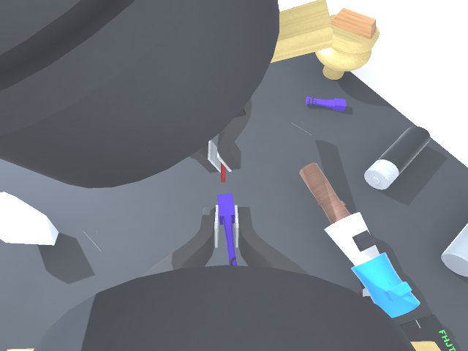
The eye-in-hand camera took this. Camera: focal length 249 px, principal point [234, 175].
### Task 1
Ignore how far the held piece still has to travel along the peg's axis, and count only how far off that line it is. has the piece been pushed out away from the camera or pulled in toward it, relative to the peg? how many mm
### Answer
pushed out away from the camera, 2 mm
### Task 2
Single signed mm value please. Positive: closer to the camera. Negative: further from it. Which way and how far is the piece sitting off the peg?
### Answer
-2
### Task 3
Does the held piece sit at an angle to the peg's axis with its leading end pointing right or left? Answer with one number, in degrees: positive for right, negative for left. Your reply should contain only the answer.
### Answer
-6
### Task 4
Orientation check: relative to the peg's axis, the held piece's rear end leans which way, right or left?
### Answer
Right
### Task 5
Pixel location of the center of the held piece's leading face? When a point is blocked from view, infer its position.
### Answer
[224, 198]
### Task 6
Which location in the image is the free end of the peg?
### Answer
[223, 180]
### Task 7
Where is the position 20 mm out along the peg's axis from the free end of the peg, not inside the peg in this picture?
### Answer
[222, 217]
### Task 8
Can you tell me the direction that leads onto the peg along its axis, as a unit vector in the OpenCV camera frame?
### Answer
[-0.01, -0.86, 0.51]
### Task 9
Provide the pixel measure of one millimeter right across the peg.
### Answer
2.0
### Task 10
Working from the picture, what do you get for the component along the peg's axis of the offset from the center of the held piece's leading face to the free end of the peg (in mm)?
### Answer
10 mm
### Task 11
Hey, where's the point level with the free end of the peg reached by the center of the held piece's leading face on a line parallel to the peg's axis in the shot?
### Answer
[224, 181]
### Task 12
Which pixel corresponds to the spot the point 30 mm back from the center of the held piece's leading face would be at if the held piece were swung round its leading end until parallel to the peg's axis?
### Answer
[224, 262]
